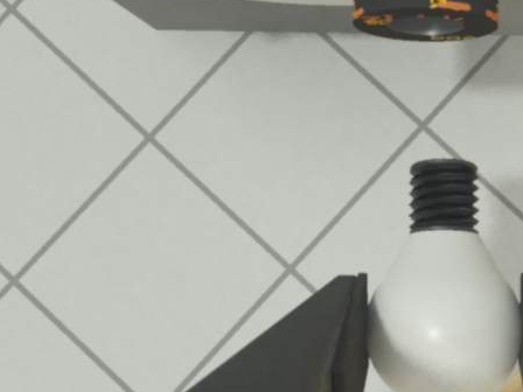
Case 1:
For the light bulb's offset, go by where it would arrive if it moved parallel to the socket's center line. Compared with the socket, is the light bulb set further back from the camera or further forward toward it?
Further back
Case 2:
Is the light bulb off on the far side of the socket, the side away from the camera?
Yes
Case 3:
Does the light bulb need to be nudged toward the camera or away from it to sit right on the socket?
Toward it
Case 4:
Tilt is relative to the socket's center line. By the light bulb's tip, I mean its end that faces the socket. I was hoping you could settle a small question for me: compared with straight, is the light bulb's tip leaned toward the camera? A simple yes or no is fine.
No
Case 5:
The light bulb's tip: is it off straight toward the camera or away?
Away, by 9°.
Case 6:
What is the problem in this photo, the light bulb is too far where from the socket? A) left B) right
B
